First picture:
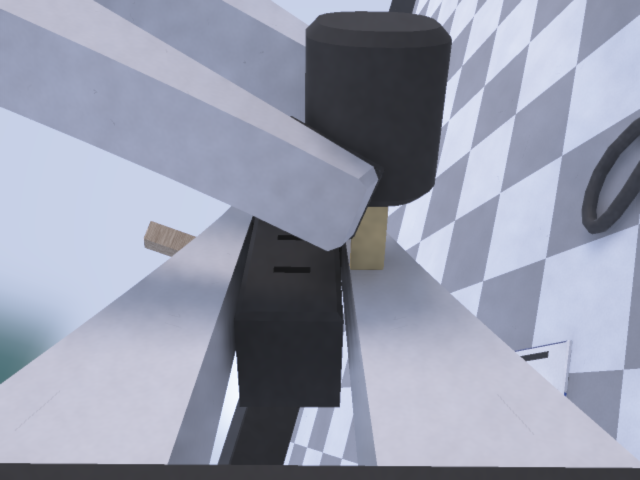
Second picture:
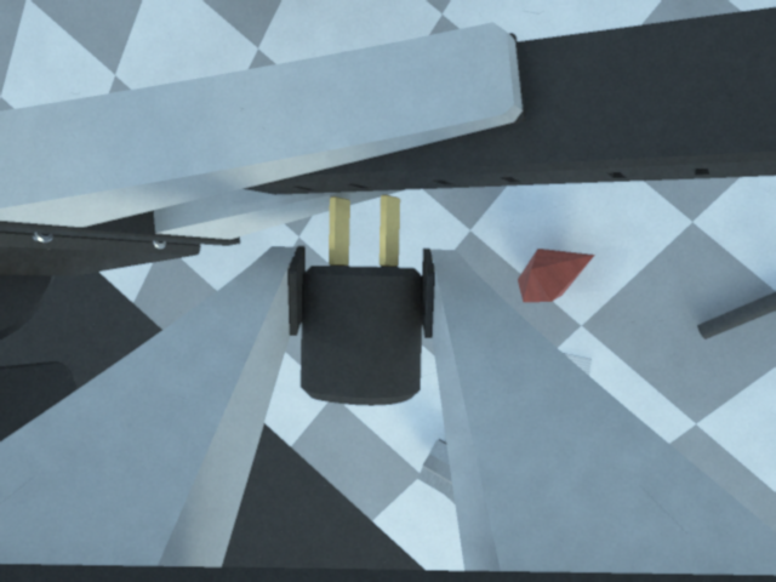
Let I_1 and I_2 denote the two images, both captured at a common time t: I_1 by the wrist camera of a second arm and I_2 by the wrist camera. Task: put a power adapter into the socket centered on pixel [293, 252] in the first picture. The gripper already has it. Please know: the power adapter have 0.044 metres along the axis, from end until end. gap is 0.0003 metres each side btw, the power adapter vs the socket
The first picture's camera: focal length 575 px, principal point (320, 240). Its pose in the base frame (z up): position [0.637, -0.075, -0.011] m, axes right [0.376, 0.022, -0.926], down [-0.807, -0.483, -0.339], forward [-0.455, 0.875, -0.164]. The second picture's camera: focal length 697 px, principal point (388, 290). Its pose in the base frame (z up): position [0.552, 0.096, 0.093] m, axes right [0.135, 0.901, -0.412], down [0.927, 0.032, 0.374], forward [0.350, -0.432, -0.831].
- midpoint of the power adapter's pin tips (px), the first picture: (363, 252)
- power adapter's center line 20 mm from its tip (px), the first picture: (369, 157)
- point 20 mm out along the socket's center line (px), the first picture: (292, 158)
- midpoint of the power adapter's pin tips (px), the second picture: (364, 196)
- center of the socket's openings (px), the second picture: (331, 187)
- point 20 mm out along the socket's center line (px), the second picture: (329, 287)
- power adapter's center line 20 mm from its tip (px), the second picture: (362, 288)
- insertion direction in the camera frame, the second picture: [0.02, -1.00, -0.03]
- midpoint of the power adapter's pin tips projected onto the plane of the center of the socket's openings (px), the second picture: (365, 195)
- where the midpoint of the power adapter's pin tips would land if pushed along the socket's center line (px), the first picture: (363, 253)

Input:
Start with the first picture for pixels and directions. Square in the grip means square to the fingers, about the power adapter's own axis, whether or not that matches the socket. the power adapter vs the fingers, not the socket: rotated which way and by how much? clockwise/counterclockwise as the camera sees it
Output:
counterclockwise, 29°

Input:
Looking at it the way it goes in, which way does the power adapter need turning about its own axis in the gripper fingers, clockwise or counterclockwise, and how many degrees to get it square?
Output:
29° clockwise

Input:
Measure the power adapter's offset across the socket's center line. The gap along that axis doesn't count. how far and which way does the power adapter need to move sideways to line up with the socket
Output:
14.0 mm left
